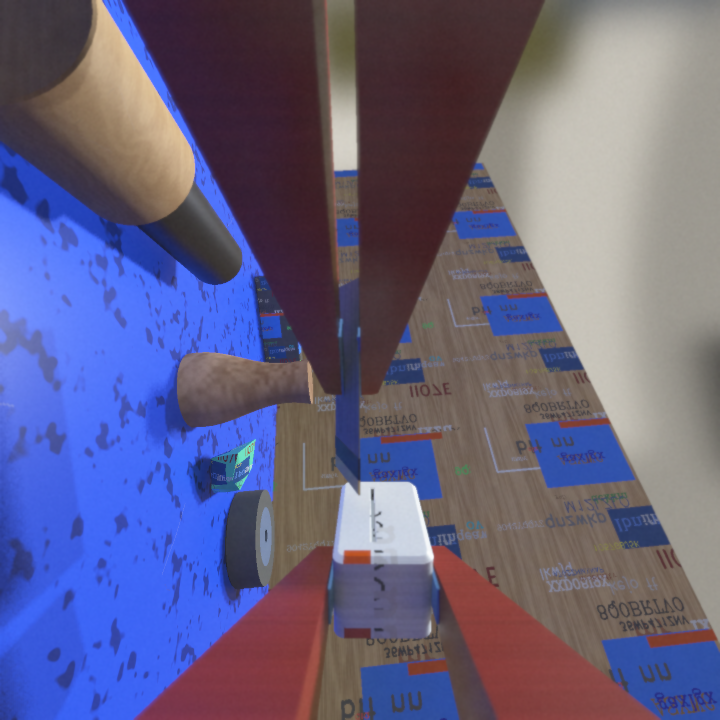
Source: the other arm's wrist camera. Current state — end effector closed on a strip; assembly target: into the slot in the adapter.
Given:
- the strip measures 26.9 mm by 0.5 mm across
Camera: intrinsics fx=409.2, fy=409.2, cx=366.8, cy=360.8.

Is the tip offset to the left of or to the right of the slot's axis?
Left

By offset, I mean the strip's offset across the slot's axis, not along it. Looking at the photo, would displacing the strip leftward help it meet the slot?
No

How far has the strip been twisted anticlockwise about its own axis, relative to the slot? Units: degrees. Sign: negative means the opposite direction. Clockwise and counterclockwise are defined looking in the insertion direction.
18

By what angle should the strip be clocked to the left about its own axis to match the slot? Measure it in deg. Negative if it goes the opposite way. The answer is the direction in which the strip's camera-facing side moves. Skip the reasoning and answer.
18

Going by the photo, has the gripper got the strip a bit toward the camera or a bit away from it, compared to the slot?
A bit away from the camera, 11.4 mm.

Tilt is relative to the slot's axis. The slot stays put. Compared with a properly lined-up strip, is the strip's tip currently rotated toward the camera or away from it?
The tip is rotated 6° toward the camera.

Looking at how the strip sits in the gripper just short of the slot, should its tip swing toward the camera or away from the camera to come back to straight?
Its tip should swing 6° away from the camera.

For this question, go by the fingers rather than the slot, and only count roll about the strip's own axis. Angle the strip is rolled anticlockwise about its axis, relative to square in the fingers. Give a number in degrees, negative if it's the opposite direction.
18
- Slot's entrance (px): x=372, y=511
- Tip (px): x=346, y=478

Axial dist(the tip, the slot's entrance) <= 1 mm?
No
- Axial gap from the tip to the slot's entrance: 4.1 mm
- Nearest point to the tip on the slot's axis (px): x=372, y=497
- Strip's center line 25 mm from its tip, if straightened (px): x=345, y=396
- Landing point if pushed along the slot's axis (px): x=346, y=491
